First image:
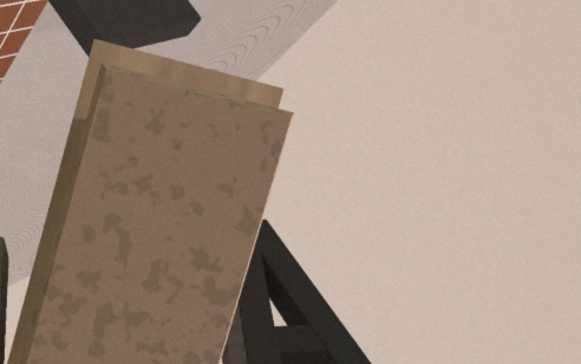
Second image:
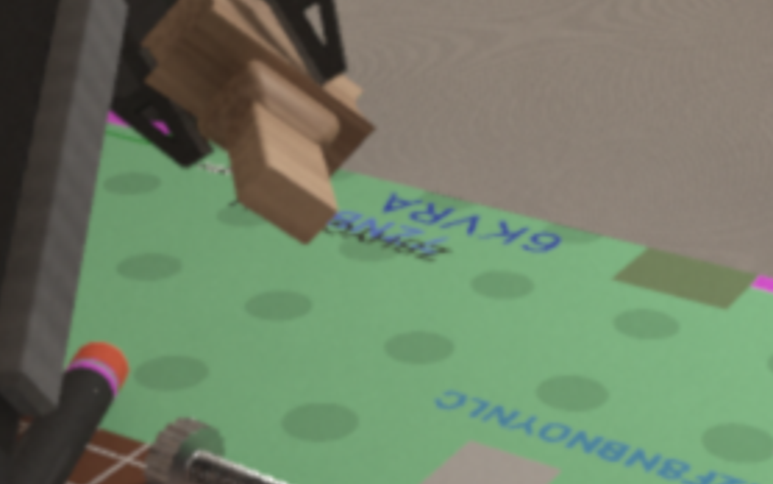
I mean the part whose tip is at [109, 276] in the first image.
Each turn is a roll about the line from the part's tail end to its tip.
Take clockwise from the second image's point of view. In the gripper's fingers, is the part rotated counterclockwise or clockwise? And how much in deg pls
Counterclockwise, 18.2°
